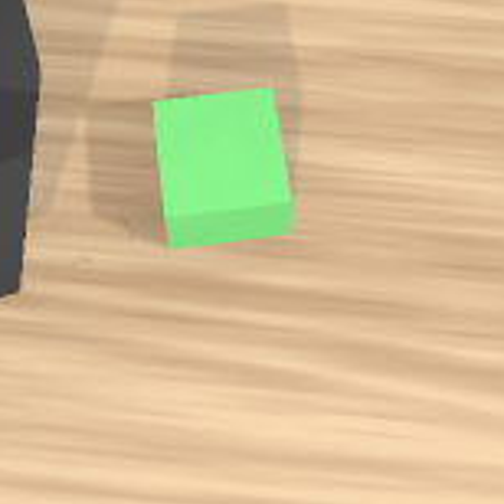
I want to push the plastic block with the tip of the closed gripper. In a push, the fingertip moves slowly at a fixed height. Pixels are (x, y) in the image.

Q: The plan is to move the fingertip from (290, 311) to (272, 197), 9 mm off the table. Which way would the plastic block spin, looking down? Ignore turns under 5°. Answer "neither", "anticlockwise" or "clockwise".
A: anticlockwise
